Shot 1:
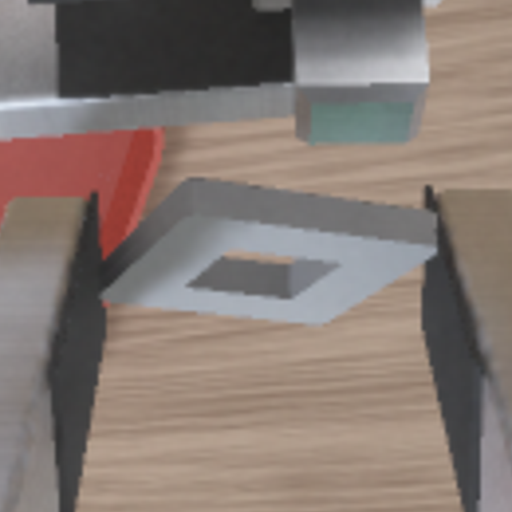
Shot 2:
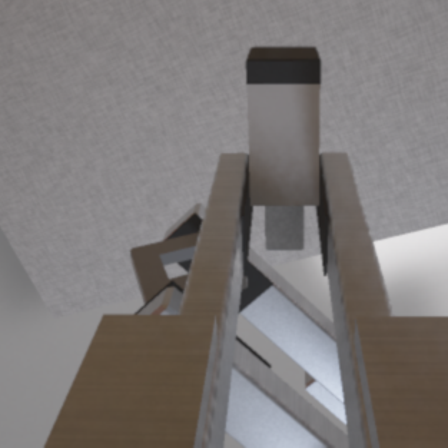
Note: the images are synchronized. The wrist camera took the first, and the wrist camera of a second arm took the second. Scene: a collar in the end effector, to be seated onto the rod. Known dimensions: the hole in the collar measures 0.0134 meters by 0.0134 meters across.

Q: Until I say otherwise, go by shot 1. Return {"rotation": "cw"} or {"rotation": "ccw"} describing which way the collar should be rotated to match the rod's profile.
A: {"rotation": "ccw"}
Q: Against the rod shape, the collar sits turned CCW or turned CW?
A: CW
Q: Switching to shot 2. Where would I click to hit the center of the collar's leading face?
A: [185, 260]
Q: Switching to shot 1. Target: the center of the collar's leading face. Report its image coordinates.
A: [260, 239]
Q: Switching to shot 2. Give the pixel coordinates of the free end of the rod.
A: [284, 242]
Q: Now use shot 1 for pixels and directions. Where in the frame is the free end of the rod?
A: [360, 124]
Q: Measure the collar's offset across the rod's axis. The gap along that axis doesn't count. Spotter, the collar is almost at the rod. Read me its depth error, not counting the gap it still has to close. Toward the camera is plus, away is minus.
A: -29.7 mm
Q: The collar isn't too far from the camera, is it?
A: Yes, it is.
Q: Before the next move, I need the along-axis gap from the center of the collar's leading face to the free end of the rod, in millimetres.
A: 0.5 mm
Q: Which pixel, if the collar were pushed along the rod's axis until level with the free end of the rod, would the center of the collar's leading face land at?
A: [260, 235]
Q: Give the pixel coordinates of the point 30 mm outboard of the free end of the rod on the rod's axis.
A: [379, 450]
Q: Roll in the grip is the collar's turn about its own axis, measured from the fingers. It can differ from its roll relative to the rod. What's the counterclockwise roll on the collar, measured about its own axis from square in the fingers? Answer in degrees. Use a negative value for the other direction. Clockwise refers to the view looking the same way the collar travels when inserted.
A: -25
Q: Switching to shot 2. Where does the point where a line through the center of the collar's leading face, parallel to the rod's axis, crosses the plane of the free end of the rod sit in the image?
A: [185, 259]
